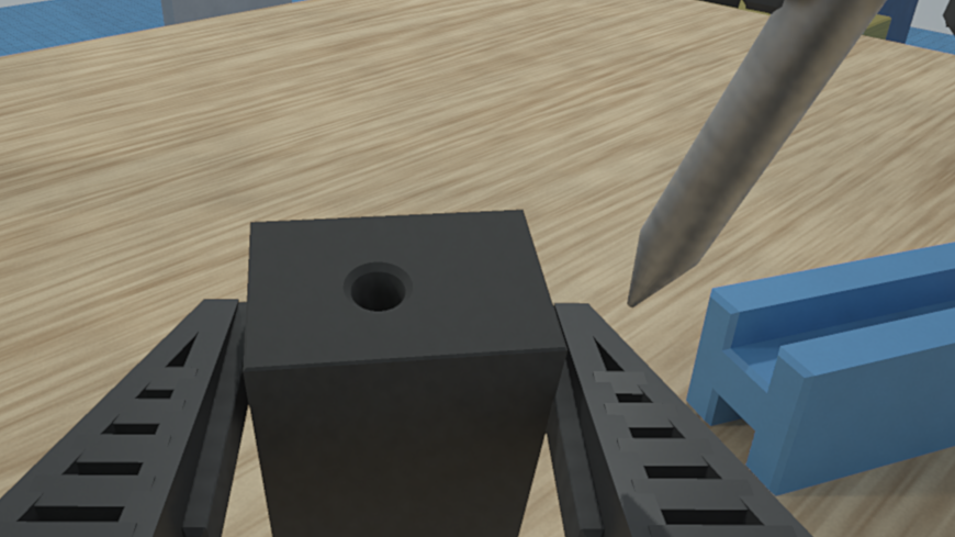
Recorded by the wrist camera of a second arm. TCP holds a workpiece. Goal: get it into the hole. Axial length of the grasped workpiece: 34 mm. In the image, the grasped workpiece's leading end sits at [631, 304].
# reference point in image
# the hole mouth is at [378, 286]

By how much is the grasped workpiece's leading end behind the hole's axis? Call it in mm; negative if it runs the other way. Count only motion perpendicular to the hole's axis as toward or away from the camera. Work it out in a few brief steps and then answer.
Tip at [631, 304], hole at [378, 286]
Gap along the axis ≈ 9.3 mm
Pushed straight in, it lands at [607, 377]
Its miss has a component of 53.4 px toward the viewer
Scale that way ≈ 8.39 px/mm
Offset = 53.4 / 8.39 = 6.4 mm
Answer: -6.4

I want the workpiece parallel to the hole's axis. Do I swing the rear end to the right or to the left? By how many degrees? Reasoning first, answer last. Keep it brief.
Tip at [631, 304]
20 mm back along its center line: [763, 102]
If it were straight, that would be at [703, 83]
The difference has a component of 61.6 px to the right
At about 16.97 px/mm, that's 61.6 / 16.97 = 3.6 mm
Its rear end leans asin(3.6 / 20) = 10° that way, so its tip points to the left
Answer: left, 10°

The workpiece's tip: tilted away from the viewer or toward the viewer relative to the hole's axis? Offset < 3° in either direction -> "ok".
ok
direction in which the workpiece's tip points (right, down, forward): [-0.21, 0.65, 0.73]
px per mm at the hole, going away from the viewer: 7.9
